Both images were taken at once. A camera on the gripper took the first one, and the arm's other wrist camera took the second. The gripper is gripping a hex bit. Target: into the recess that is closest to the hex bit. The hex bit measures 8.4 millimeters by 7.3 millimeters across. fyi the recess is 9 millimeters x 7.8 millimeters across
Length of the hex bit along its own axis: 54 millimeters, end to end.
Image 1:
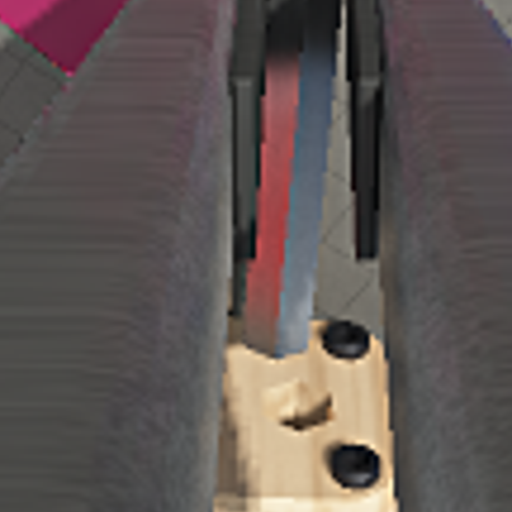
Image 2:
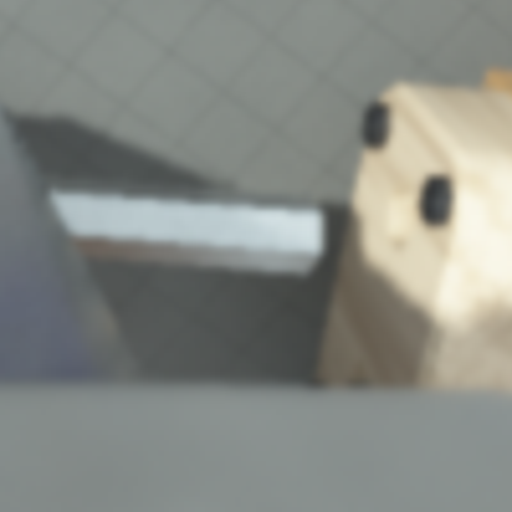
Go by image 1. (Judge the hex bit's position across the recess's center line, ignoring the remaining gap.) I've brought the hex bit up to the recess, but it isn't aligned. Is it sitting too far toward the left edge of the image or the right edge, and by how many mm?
The left edge, 3.3 mm

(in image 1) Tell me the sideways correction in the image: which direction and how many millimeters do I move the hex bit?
Right, 3.3 mm
